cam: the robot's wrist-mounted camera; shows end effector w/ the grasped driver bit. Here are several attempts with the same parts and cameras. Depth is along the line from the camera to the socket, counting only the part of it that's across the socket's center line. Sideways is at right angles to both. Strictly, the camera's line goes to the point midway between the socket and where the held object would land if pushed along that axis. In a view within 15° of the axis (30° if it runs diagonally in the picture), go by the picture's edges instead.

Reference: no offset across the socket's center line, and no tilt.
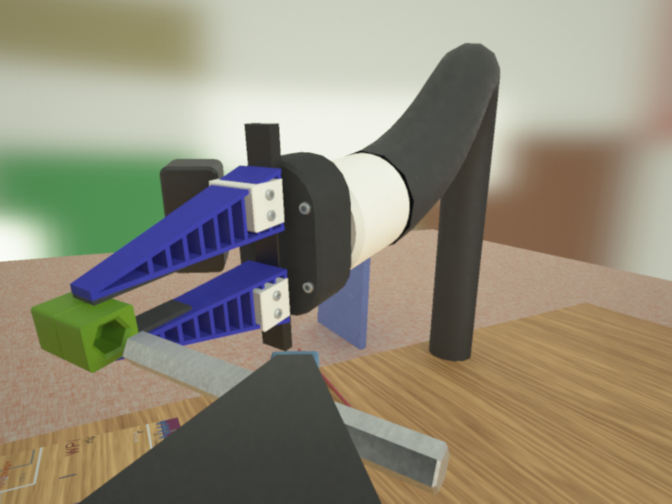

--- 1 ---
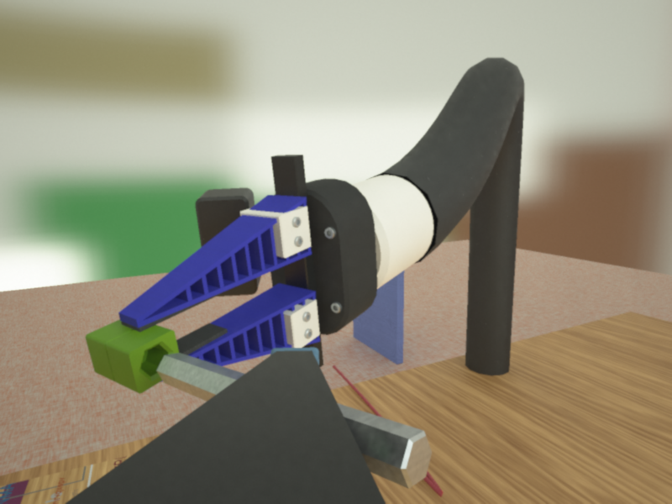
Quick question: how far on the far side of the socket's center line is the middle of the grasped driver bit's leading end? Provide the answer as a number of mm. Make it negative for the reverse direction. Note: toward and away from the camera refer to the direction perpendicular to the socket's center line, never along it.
-2.2
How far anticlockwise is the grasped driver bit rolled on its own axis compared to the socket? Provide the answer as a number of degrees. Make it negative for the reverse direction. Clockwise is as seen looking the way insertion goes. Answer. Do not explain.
-17
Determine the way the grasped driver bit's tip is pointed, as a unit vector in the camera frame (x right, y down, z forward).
[-0.73, 0.00, 0.68]

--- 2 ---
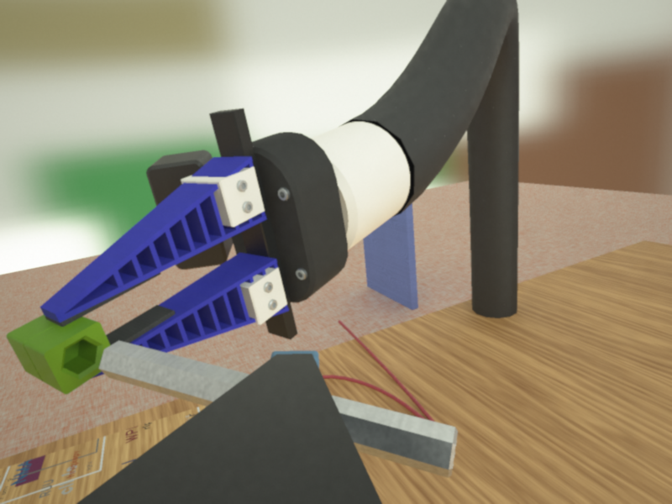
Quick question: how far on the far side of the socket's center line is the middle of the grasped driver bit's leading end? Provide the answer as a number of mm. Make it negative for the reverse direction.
-4.2
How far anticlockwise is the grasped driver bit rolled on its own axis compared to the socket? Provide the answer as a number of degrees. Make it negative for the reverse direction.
-10
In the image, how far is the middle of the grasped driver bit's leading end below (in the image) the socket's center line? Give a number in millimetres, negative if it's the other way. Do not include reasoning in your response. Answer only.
-2.5
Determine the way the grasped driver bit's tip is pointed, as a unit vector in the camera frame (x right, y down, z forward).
[-0.93, -0.13, 0.33]

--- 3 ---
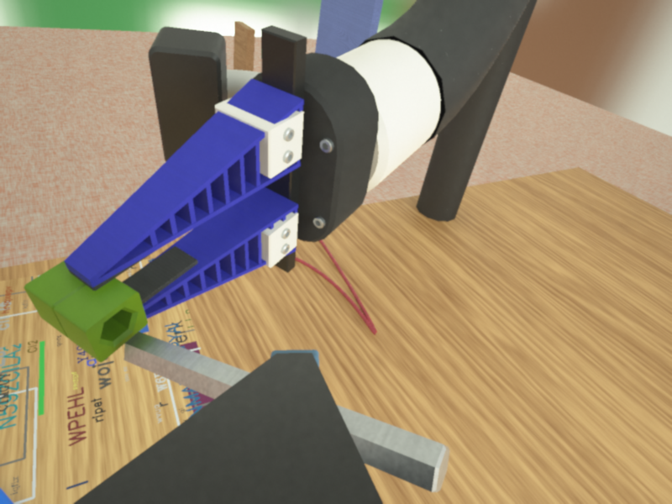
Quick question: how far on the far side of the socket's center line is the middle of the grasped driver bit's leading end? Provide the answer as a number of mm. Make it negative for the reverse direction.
5.0
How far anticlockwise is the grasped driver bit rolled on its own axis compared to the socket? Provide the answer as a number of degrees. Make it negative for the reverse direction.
-2
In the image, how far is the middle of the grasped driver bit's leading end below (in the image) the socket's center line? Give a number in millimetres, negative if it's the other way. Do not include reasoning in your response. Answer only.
1.5
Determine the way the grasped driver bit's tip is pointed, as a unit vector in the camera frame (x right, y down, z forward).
[-0.86, -0.15, 0.49]

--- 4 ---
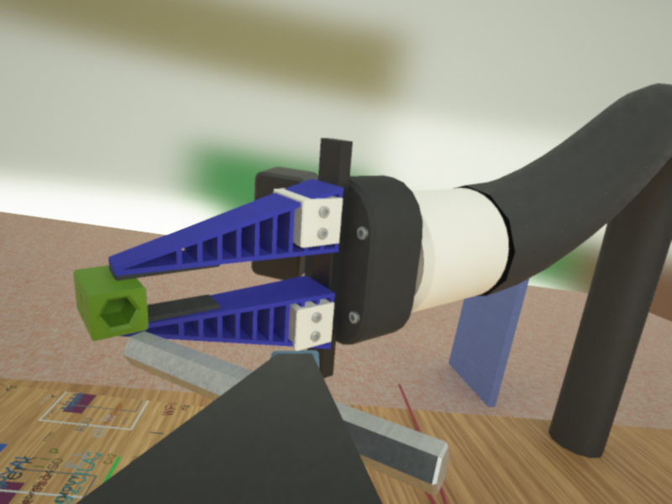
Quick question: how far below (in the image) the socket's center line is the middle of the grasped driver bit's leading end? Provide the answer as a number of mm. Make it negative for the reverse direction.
2.2
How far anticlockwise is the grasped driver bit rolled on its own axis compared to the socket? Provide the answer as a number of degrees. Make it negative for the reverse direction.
-1
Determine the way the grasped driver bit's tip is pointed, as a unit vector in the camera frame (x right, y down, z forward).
[-0.86, -0.15, 0.49]

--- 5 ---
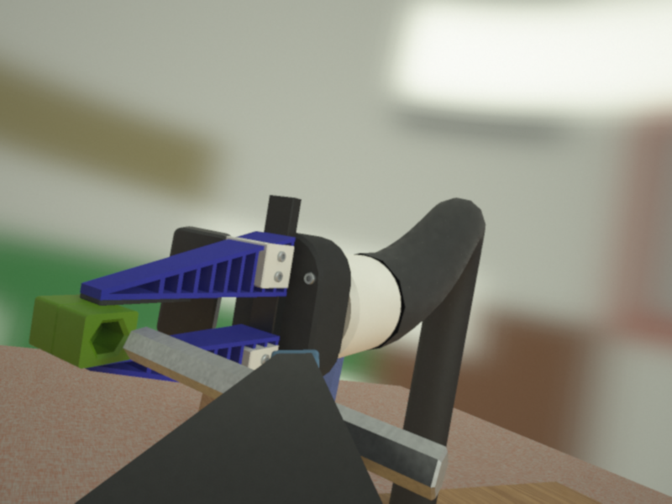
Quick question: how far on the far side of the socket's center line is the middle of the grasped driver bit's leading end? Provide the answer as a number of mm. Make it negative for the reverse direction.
1.2
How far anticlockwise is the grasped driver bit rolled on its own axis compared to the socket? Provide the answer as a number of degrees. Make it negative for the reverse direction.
9
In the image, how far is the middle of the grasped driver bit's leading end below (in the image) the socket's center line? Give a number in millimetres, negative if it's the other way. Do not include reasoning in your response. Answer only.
-1.6
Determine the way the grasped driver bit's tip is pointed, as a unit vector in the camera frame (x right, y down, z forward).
[-0.85, -0.18, 0.49]

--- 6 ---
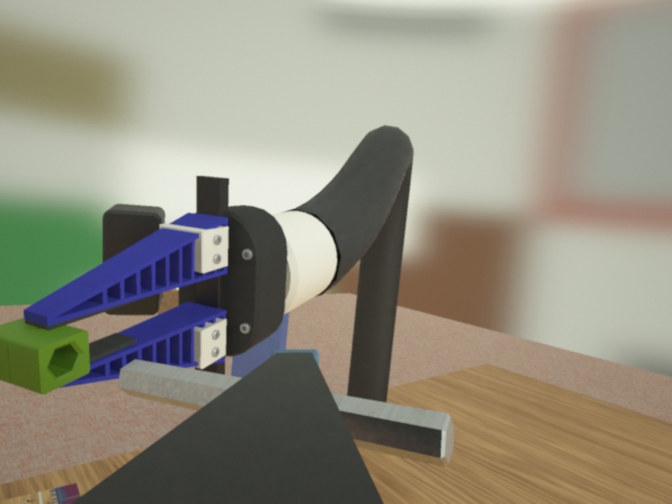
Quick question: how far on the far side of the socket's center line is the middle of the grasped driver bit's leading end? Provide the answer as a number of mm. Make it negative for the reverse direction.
-3.9
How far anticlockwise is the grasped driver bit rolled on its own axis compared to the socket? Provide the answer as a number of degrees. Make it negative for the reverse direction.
10
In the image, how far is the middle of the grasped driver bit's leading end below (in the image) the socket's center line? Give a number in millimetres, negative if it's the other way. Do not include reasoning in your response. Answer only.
-0.9
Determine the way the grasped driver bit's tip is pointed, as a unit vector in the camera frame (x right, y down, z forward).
[-0.89, 0.00, 0.46]

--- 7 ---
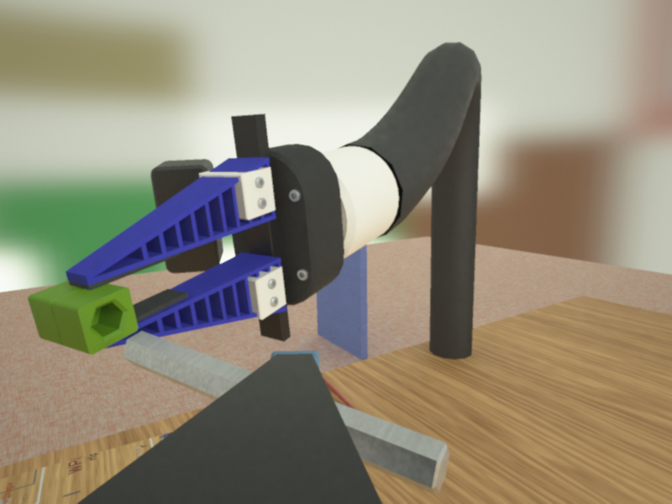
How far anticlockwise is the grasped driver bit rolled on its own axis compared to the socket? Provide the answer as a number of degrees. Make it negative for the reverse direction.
3
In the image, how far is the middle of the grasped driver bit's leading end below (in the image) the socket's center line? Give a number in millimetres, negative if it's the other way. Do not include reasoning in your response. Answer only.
4.8
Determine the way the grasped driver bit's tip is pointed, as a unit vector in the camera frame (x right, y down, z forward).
[-0.86, -0.15, 0.49]
